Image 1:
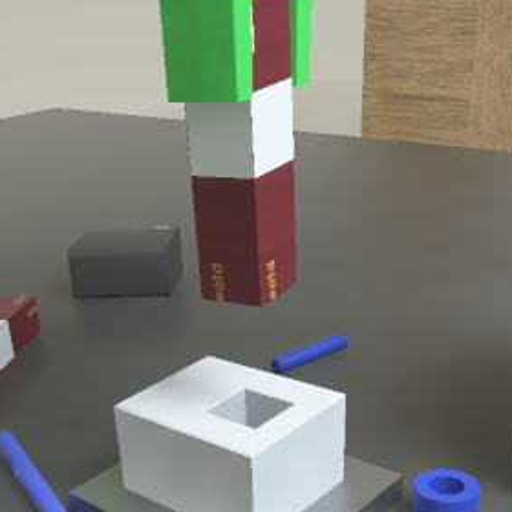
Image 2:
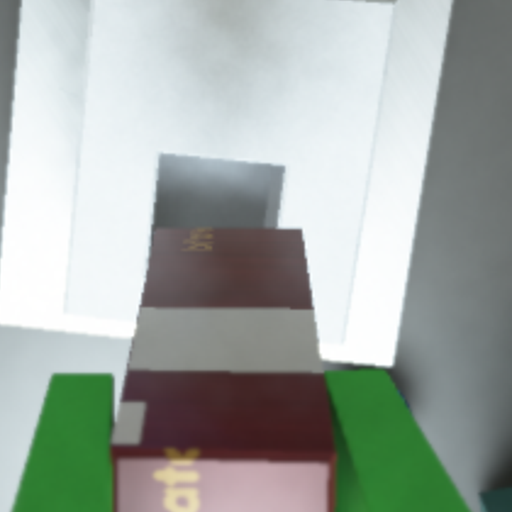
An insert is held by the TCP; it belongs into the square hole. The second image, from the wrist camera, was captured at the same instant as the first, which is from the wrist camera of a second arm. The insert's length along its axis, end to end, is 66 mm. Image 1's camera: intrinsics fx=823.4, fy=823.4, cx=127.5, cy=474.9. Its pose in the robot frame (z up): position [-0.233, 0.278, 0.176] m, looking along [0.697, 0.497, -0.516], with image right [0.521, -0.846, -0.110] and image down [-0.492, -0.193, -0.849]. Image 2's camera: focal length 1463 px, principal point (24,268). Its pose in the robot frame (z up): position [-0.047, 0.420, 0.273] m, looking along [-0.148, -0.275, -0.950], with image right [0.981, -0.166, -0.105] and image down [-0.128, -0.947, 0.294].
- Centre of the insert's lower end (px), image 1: (249,292)
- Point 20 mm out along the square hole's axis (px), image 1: (247,337)
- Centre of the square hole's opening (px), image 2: (215,220)
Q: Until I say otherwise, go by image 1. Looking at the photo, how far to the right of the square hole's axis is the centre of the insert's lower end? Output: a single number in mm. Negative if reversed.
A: +1.1
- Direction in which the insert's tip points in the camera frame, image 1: [0.13, 0.83, 0.54]
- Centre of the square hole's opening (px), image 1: (249,406)
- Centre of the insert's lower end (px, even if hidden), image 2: (228,295)
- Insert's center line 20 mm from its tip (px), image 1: (244,213)
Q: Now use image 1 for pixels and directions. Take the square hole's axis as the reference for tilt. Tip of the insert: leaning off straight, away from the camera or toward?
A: Away
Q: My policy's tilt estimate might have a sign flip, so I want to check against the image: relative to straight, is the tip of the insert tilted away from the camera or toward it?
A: The tip is tilted away from the camera.
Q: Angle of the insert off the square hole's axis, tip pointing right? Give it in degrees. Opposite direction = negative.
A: +1.2
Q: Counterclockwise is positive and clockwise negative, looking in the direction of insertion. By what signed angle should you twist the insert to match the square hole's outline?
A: -6.7°
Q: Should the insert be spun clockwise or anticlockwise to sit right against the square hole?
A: clockwise
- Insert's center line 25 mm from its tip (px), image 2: (226,369)
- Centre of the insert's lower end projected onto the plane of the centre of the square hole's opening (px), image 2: (222,224)
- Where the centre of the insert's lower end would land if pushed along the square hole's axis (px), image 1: (253,405)
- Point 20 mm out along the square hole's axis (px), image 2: (218,261)
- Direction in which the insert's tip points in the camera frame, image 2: [0.14, -0.29, 0.95]
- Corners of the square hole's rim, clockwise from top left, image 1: (203,410), (244,386), (295,402), (255,428)
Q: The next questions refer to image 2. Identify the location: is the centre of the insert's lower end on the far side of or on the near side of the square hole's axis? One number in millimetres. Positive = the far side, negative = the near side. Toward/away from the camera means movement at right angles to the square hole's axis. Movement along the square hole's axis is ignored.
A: +0.7
